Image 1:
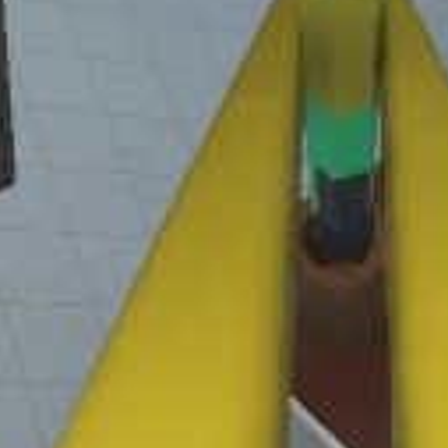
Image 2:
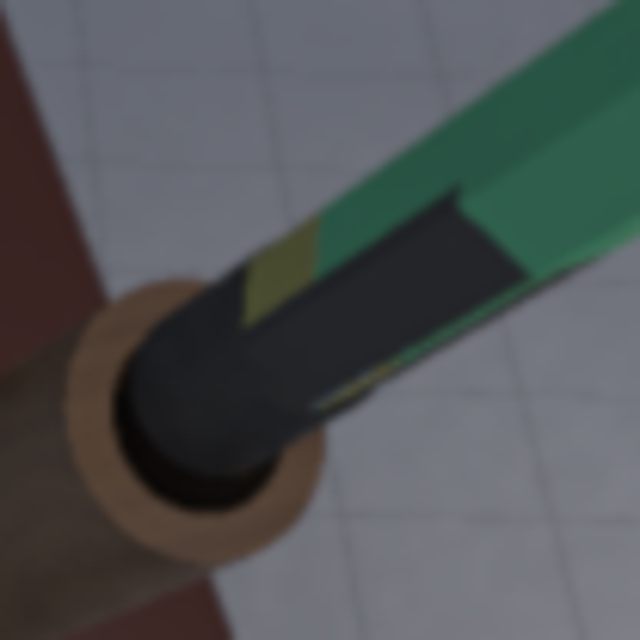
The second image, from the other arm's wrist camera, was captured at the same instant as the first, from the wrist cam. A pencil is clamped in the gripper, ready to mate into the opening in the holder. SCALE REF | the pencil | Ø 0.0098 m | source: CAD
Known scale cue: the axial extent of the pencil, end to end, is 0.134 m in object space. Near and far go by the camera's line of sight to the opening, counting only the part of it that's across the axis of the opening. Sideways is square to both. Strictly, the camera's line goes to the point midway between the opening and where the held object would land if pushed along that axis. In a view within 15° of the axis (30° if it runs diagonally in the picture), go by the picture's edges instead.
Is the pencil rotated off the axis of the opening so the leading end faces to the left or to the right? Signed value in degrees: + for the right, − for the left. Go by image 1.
-2
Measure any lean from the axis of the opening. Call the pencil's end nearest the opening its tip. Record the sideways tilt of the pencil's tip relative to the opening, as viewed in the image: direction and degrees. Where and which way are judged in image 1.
Left, 2°
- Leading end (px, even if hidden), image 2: (202, 396)
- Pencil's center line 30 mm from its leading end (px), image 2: (487, 213)
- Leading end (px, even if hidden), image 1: (341, 229)
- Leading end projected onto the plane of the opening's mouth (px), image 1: (342, 232)
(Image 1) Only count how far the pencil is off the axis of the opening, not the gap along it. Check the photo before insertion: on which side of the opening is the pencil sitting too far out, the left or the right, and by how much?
The right, 0.8 mm
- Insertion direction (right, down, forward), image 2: [-0.40, 0.07, 0.91]
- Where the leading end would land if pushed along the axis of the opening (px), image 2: (190, 402)
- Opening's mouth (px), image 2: (198, 420)
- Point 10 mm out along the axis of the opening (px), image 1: (335, 217)
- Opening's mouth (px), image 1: (337, 237)
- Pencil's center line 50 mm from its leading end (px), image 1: (342, 102)
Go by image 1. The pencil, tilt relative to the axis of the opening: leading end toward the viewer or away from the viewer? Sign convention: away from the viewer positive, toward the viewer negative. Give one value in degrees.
-1
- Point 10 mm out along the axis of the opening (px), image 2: (283, 374)
